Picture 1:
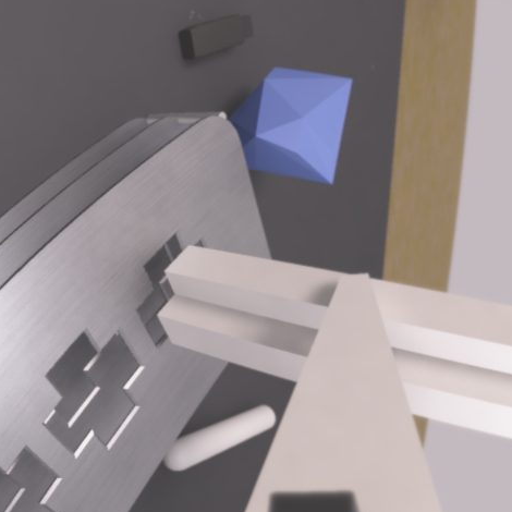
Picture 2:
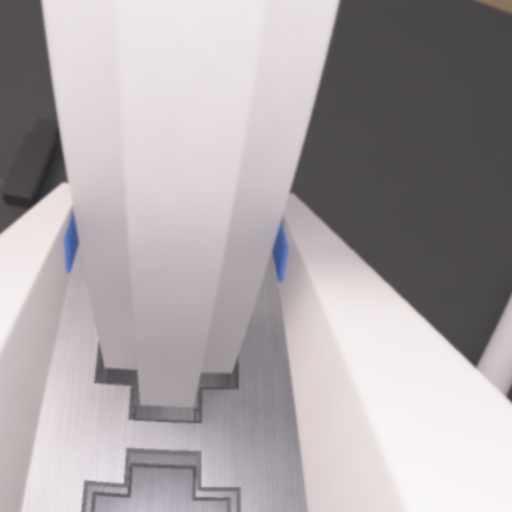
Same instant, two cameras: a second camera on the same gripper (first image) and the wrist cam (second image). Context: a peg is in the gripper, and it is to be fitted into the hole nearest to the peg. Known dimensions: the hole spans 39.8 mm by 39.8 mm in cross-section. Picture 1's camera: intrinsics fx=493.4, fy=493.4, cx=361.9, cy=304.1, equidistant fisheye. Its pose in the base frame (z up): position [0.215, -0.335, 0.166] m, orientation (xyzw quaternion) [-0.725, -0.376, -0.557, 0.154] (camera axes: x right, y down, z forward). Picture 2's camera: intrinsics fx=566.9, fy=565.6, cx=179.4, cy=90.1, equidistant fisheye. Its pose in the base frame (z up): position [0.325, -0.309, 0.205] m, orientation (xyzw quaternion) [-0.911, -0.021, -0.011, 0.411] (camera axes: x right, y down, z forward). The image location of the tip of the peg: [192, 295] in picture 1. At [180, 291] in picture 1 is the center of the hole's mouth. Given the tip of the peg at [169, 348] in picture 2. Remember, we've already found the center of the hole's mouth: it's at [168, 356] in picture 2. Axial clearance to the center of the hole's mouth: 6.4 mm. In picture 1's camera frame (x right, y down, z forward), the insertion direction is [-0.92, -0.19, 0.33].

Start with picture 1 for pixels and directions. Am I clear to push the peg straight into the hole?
Yes. It's lined up and straight, so slide it straight in.
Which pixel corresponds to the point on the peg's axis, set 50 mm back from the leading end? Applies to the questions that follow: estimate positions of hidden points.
[313, 324]
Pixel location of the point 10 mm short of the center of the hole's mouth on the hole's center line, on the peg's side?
[200, 296]
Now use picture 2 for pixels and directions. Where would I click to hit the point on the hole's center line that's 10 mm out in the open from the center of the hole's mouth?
[168, 343]
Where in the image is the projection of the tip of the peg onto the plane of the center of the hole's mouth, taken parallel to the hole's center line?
[168, 356]
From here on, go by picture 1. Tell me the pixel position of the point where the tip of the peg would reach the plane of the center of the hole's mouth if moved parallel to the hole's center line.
[180, 292]
